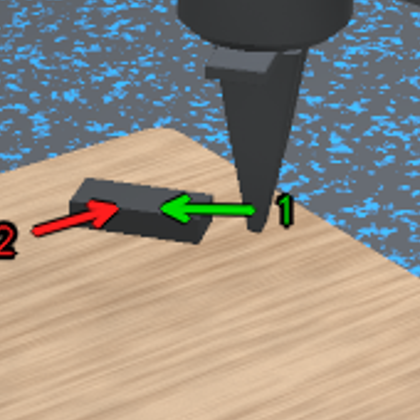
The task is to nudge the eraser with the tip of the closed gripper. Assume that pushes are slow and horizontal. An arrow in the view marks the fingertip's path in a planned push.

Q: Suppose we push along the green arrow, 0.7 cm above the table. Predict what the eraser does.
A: It slides along with almost no turn.
